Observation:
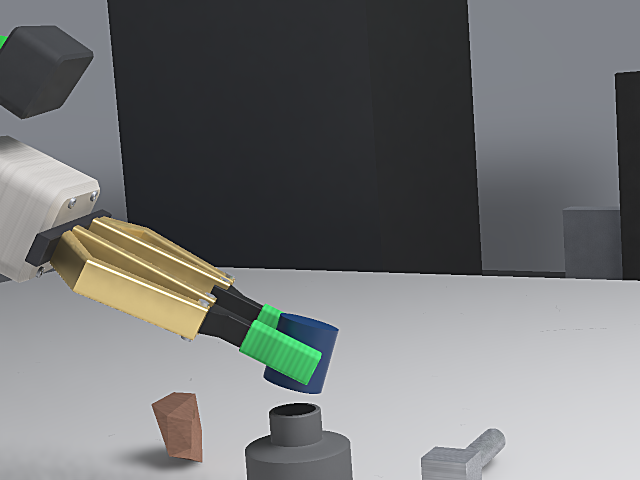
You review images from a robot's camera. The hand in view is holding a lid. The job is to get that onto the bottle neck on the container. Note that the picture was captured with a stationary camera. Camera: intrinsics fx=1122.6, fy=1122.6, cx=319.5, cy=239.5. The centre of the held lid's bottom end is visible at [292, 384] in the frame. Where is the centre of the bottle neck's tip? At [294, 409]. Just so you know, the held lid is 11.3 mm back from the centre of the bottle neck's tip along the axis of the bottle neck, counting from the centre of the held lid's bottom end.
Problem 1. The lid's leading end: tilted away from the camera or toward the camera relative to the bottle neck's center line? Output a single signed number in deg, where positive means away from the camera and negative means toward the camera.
-3
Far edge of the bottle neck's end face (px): [294, 403]
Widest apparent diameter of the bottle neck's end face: 50 px
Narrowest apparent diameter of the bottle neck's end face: 13 px
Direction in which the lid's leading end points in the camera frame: [-0.27, 0.96, 0.05]
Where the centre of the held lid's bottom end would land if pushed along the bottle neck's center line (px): [294, 409]
